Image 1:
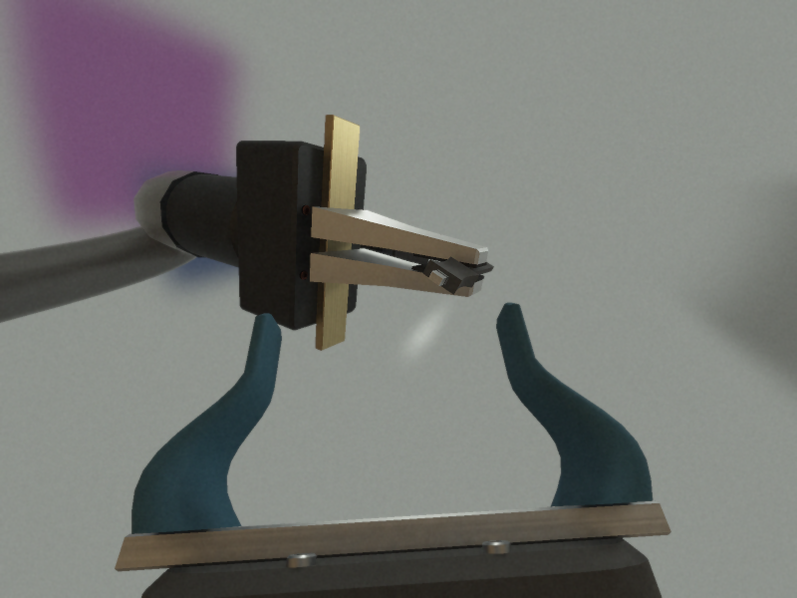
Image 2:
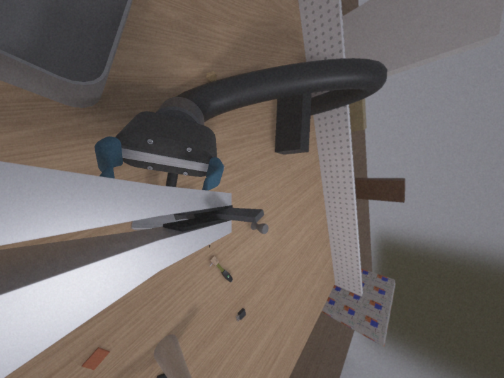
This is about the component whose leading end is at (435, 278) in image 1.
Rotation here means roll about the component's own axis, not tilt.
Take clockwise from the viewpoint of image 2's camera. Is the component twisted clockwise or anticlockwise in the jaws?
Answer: Anticlockwise

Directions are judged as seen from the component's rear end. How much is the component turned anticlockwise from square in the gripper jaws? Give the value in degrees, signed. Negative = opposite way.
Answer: +21
